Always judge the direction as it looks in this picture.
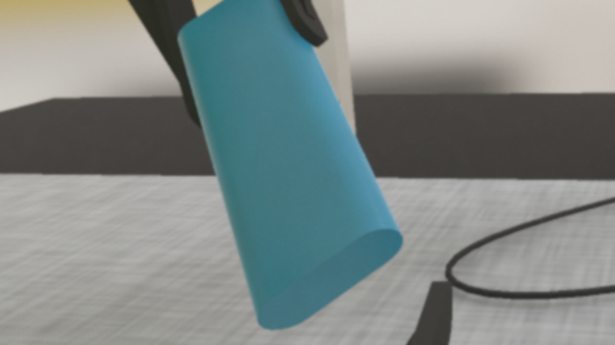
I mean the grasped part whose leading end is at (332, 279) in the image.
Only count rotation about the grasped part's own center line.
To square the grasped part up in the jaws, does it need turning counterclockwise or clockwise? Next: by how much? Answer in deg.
counterclockwise, 9°
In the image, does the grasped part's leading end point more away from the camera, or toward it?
toward
